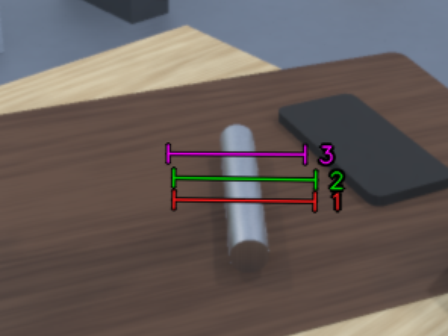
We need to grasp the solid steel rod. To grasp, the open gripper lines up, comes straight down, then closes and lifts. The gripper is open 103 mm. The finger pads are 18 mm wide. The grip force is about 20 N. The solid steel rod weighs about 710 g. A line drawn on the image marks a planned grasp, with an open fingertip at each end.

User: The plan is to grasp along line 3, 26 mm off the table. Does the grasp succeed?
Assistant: No
